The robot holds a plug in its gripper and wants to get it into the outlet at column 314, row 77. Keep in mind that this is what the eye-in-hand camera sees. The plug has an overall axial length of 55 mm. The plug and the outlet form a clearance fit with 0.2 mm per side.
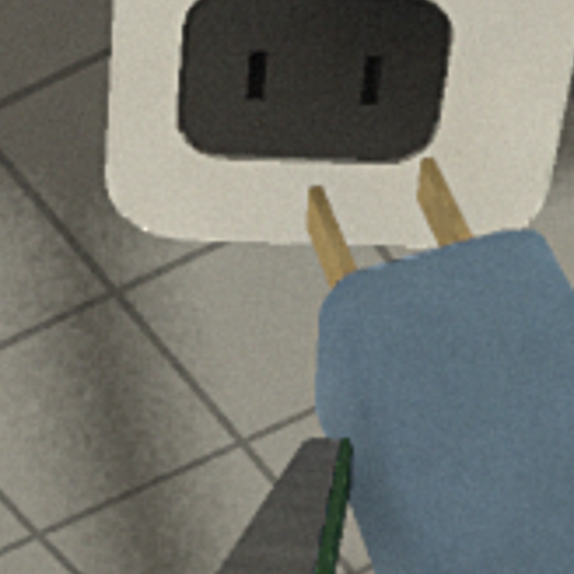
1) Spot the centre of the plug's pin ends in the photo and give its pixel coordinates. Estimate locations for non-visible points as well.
(369, 189)

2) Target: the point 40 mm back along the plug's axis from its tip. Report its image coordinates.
(519, 519)

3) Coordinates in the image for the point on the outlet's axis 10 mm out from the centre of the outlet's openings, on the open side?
(316, 136)

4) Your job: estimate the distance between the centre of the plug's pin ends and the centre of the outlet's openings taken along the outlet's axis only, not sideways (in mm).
9 mm

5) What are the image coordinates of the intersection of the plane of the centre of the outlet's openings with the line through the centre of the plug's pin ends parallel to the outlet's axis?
(365, 136)

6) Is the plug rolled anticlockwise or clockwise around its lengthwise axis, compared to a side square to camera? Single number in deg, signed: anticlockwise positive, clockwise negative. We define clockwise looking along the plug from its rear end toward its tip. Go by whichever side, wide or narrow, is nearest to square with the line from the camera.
-19

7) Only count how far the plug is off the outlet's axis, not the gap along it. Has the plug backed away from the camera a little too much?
Yes

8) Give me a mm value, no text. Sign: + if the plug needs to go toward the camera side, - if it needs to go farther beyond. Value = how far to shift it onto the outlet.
9

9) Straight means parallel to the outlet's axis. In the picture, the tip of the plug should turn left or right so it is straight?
right

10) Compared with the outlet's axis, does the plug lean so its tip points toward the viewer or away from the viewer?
Toward

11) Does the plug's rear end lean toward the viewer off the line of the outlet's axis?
No

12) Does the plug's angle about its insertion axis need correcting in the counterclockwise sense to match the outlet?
No.

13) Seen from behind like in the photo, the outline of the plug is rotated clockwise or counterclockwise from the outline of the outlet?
counterclockwise
